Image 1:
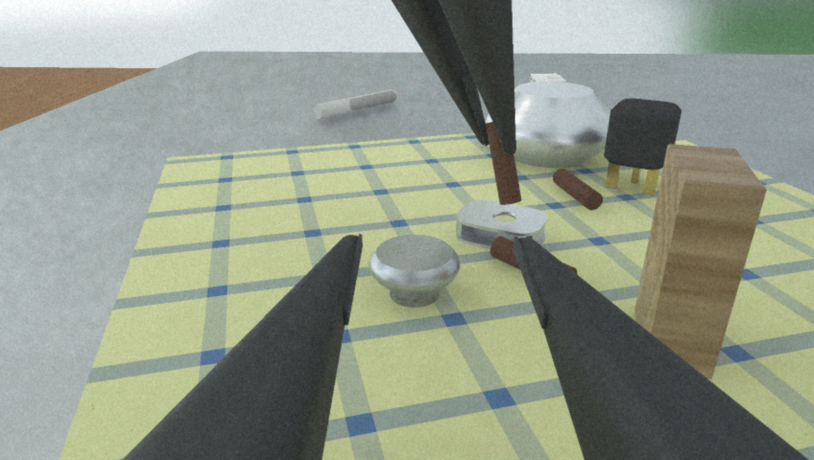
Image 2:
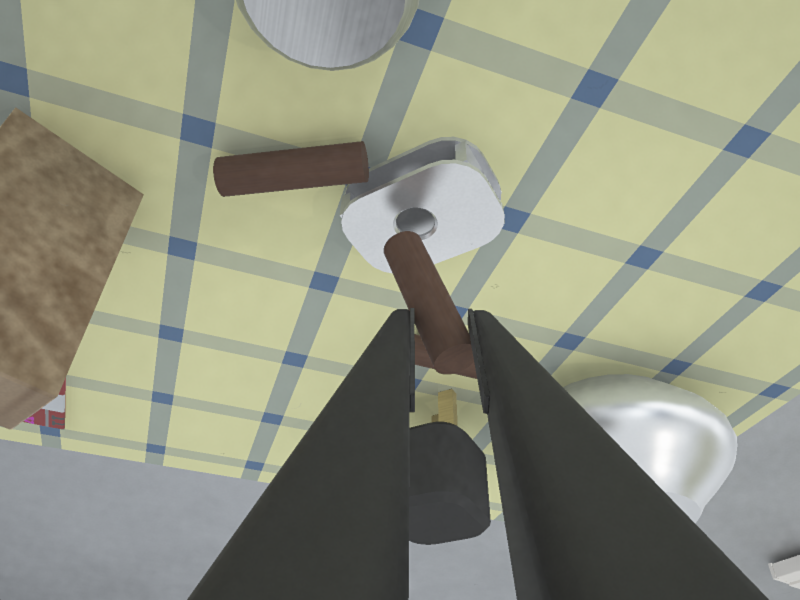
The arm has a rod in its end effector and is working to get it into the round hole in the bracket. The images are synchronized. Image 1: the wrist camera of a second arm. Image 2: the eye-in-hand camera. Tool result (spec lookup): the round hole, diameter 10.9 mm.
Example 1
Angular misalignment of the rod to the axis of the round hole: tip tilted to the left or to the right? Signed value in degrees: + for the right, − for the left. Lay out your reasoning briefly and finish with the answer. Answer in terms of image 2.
Tip at (402, 246)
30 mm back along its center line: (441, 328)
If it were straight, that would be at (400, 334)
The difference has a component of 40.6 px to the right
At about 4.21 px/mm, that's 40.6 / 4.21 = 9.6 mm
Its rear end leans asin(9.6 / 30) = 19° that way, so its tip points to the left
=> -19

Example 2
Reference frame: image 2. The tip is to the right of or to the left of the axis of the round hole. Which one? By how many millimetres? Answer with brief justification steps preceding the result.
Tip at (402, 246), round hole at (415, 224)
Gap along the axis ≈ 9.1 mm
Pushed straight in, it lands at (403, 223)
Its miss has a component of 12.3 px to the left
Scale that way ≈ 3.62 px/mm
Offset = 12.3 / 3.62 = 3.4 mm
=> left, 3.4 mm

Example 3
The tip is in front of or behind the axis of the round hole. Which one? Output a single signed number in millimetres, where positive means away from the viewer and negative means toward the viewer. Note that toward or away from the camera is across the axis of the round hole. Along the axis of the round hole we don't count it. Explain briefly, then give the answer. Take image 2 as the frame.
Image 2: tip at (402, 246), round hole at (415, 224)
Image 1: tip at (510, 202), round hole at (505, 216)
Let g be the gap along the axis, d the offset away from image 2's camera, and s the offset to the right in image 2
s ≈ -3.4 mm
In image 2 it looks 5.9 mm out along the axis: 0.67 g + 0.74 d + 0.01 s = 5.9
In image 1 it looks 7.2 mm out along the axis: 0.91 g + 0.29 d + 0.3 s = 7.2
Solving: g = 9.1 mm, d = -0.2 mm
=> -0.2

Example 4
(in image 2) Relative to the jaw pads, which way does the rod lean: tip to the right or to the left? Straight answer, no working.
left

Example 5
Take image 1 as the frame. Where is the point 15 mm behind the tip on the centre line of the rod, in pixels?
(505, 172)

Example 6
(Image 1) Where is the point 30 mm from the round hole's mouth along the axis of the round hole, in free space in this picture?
(509, 159)

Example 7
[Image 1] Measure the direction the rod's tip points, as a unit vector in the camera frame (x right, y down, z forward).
[0.20, 0.96, 0.18]

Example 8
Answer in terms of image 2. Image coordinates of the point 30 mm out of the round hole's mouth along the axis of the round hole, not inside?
(415, 306)

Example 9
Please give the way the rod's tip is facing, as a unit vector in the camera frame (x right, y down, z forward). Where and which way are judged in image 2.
[-0.30, -0.70, 0.65]

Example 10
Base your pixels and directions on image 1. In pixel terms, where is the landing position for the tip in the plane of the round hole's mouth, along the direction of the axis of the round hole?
(509, 219)

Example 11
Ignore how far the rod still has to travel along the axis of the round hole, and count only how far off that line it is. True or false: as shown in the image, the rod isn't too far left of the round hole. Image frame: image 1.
True
